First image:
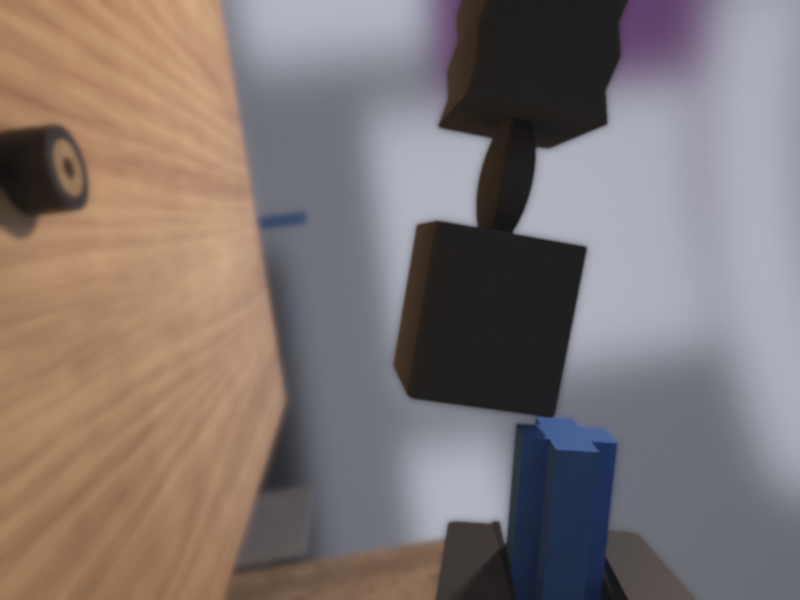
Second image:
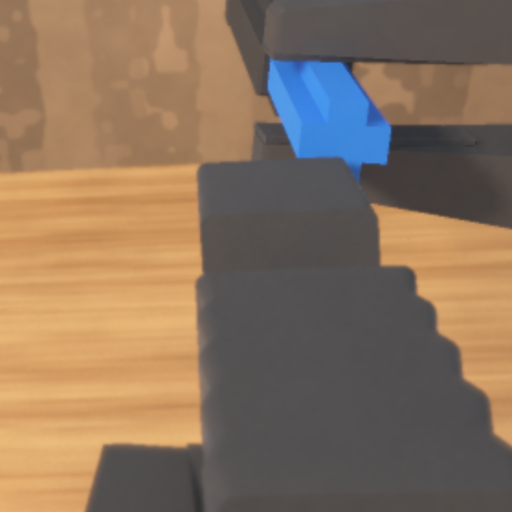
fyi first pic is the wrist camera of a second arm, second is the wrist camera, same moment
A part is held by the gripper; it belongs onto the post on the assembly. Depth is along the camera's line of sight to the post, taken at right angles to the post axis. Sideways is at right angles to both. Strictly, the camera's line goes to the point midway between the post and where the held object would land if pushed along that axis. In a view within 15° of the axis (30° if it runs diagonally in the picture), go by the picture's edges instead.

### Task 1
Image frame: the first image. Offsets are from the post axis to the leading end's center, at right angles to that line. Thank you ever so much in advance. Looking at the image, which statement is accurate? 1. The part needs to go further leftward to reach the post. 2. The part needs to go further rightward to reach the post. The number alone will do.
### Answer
2
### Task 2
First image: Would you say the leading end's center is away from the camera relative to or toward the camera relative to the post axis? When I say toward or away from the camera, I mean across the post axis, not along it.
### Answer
away
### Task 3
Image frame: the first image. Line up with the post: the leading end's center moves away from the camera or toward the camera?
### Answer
toward
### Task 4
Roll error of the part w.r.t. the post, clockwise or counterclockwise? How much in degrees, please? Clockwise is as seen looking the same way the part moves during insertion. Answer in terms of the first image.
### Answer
counterclockwise, 8°
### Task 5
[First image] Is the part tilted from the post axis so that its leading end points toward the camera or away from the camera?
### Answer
toward
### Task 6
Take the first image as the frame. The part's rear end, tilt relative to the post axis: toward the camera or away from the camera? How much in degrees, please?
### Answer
away, 5°
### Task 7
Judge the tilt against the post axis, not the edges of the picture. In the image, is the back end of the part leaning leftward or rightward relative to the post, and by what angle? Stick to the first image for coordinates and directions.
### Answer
Rightward, 6°
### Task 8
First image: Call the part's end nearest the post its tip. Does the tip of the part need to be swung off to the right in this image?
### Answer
Yes.
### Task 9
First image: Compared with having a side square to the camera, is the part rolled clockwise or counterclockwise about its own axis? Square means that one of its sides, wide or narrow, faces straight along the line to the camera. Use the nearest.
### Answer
counterclockwise
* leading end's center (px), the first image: (466, 389)
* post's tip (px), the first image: (565, 432)
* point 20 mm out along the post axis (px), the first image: (579, 283)
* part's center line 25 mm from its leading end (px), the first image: (496, 221)
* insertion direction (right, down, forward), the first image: [-0.05, 0.99, 0.14]
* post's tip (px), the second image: (344, 143)
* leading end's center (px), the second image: (274, 230)
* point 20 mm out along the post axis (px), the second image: (378, 204)
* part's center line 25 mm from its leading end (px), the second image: (294, 303)
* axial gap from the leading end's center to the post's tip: 2.5 mm
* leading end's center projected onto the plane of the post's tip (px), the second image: (272, 222)
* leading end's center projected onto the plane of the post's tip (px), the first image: (465, 406)
